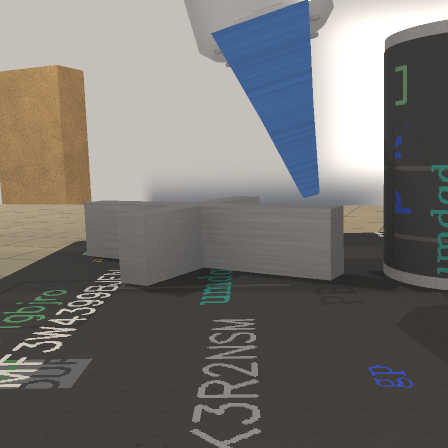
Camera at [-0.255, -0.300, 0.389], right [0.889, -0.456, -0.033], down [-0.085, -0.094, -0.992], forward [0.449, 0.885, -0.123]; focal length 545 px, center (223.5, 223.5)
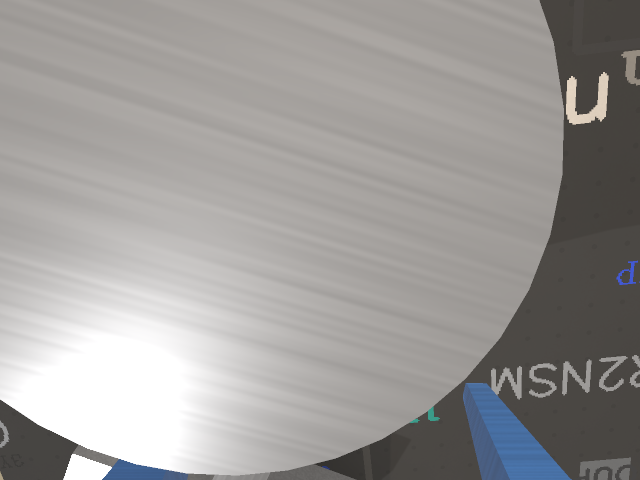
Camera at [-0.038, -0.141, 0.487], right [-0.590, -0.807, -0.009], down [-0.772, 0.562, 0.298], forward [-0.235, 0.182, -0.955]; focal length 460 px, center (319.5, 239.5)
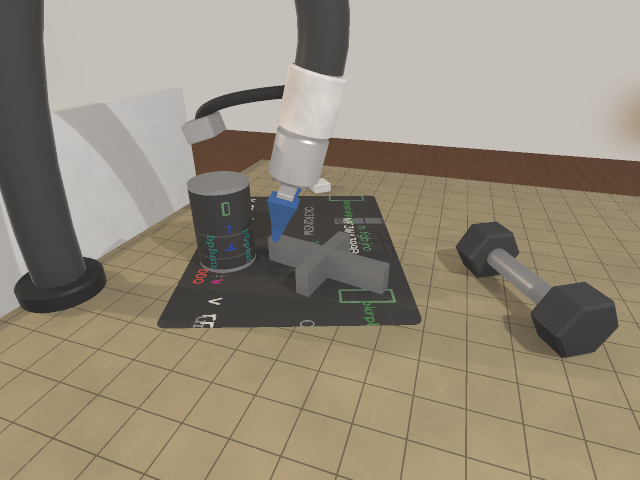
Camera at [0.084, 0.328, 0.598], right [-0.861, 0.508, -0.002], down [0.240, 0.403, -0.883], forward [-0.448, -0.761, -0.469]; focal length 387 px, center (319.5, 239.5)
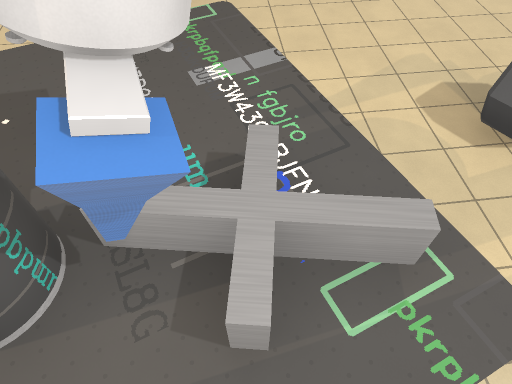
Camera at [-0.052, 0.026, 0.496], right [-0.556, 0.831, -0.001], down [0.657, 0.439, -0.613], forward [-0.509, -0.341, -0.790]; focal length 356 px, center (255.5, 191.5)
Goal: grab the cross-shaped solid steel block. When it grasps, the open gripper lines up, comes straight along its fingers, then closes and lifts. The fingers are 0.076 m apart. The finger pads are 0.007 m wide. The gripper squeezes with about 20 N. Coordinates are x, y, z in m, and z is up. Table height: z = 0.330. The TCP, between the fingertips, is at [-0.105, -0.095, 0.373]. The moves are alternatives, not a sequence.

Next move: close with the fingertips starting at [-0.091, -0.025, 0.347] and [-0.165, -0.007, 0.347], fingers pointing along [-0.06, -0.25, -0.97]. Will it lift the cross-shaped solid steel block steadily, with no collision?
No.

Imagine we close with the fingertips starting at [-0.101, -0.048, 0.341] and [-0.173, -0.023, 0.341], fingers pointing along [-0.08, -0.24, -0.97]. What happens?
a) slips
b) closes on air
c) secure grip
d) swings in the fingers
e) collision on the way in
c

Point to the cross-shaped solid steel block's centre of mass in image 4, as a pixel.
[257, 224]
